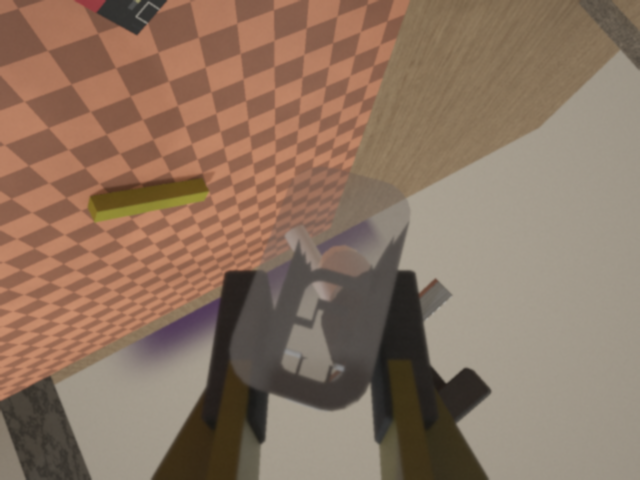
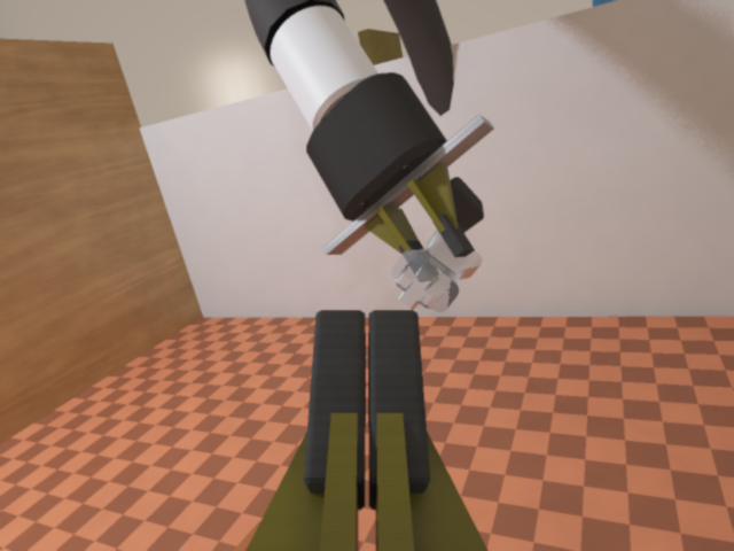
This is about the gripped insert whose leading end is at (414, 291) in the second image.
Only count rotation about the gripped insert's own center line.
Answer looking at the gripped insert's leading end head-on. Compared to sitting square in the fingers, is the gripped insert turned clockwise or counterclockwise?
Counterclockwise

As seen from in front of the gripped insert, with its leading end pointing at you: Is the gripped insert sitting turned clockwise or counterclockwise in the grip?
Counterclockwise

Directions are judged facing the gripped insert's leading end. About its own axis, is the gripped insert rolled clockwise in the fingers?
No
